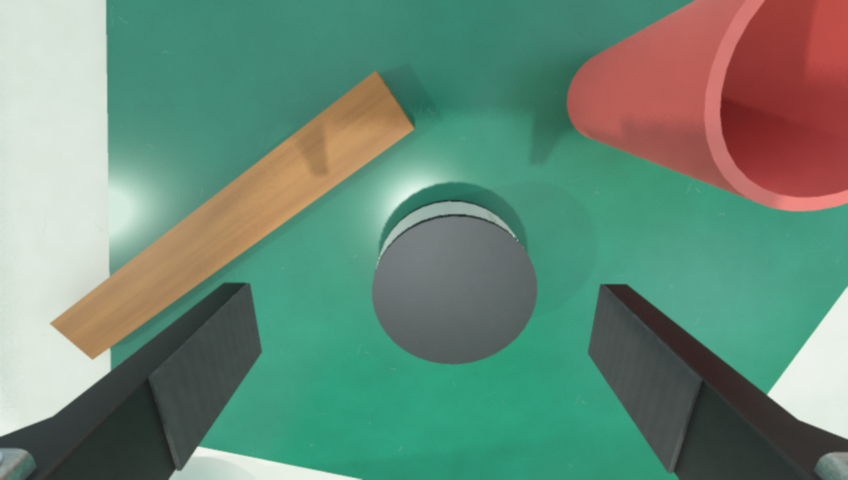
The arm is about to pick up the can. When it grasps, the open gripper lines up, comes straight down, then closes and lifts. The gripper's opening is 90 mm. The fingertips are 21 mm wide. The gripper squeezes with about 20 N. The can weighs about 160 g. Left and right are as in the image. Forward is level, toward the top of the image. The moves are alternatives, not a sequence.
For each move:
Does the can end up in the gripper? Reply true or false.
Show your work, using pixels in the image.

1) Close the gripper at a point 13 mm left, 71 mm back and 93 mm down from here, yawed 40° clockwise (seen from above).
Open fingertips: (338, 294) and (460, 380)
Their height above the table: 24 mm
Way in: clear.
The fingers overlap it by 11 mm from their tips.
They meet a corner or a slope.
That's too steep for friction to hold.
Answer: false

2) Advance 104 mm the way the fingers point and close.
Open fingertips: (341, 214) and (508, 215)
Their height above the table: 13 mm
Way in: a finger hits the can at (517, 247).
Answer: false

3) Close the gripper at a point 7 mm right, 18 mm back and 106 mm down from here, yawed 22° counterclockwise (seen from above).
Open fingertips: (365, 272) and (515, 217)
Their height above the table: 11 mm
Way in: clear.
The fingers overlap it by 24 mm from their tips.
Width at the pads: 81 mm
Once gripped, the pads press on it about 15° from head-on.
Weight: about 160 g
Center of mass: (452, 281), 20 mm horizontally from the middle of where it's gripped
The pads can hold that.
Answer: true

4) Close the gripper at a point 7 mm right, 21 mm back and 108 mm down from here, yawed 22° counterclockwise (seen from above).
Open fingertips: (365, 274) and (514, 220)
Their height above the table: 9 mm
Way in: clear.
The fingers overlap it by 26 mm from their tips.
Width at the pads: 82 mm
Once gripped, the pads press on it about 10° from head-on.
Weight: about 160 g
Center of mass: (452, 281), 18 mm horizontally from the middle of where it's gripped
The pads can hold that.
Answer: true

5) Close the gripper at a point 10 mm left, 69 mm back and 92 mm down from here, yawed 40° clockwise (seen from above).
Open fingertips: (343, 292) and (465, 379)
Their height above the table: 25 mm
Way in: clear.
The fingers overlap it by 10 mm from their tips.
They meet a corner or a slope.
That's too steep for friction to hold.
Answer: false

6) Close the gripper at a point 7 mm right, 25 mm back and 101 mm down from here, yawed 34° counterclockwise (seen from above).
Open fingertips: (372, 299) and (509, 216)
Their height above the table: 16 mm
Way in: clear.
The fingers overlap it by 19 mm from their tips.
Width at the pads: 83 mm
Once gripped, the pads press on it about 5° from head-on.
Weight: about 160 g
Center of mass: (452, 281), 14 mm horizontally from the middle of where it's gripped
The pads can hold that.
Answer: true

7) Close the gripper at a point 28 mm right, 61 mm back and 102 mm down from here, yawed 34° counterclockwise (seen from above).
Open fingertips: (410, 351) and (541, 276)
Their height above the table: 15 mm
Way in: clear.
The fingers overlap it by 20 mm from their tips.
Width at the pads: 77 mm
Once gripped, the pads press on it about 25° from head-on.
Weight: about 160 g
Center of mass: (452, 281), 26 mm horizontally from the middle of where it's gripped
The pads can hold that.
Answer: true

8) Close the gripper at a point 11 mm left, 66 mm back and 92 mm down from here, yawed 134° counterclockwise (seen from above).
Open fingertips: (347, 280) and (458, 379)
Their height above the table: 25 mm
Way in: clear.
The fingers overlap it by 10 mm from their tips.
They meet a corner or a slope.
That's too steep for friction to hold.
Answer: false
